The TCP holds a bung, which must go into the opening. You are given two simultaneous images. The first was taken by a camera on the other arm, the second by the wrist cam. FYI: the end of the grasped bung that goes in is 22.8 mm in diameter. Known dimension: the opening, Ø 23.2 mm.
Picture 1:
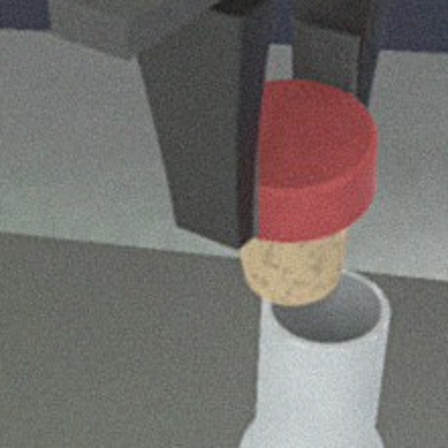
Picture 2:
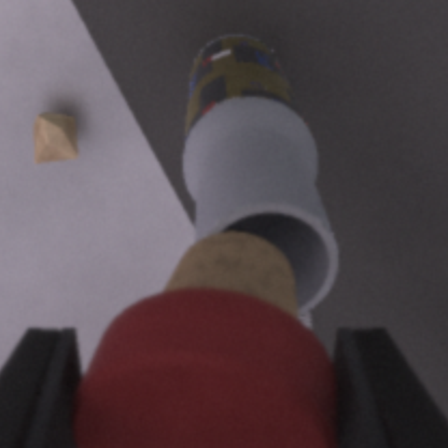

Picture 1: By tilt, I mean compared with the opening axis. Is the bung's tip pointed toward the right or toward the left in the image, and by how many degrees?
Toward the right, 3.6°
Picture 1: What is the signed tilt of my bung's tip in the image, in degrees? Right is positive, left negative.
3.6°
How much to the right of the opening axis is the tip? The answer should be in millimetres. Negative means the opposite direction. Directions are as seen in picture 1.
-7.4
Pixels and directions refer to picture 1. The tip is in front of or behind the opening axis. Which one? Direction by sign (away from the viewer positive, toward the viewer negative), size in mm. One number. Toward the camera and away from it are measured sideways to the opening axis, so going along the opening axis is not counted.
-3.4
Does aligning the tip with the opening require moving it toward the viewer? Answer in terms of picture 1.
no
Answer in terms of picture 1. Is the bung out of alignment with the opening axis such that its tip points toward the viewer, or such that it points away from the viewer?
away
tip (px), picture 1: [293, 268]
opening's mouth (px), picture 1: [326, 305]
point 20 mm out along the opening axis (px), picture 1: [333, 229]
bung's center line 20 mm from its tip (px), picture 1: [290, 196]
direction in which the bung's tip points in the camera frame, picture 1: [-0.03, 0.68, 0.73]
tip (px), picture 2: [235, 283]
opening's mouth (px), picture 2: [267, 268]
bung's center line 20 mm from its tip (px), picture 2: [217, 366]
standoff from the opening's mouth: 12.0 mm
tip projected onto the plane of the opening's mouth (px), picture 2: [232, 245]
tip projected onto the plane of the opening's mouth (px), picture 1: [289, 313]
